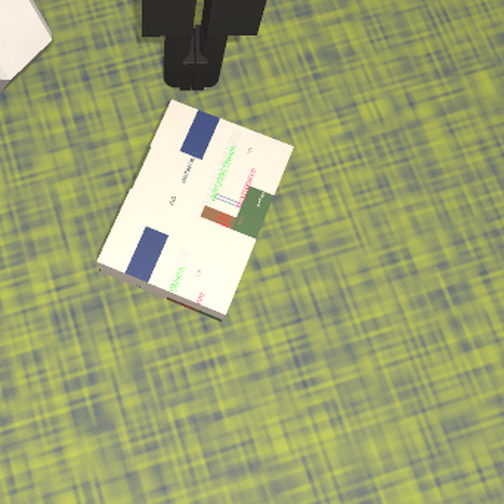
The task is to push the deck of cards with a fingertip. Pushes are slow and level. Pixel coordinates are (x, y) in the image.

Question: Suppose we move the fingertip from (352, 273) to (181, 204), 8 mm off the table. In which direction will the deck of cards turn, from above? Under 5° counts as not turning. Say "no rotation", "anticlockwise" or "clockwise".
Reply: no rotation
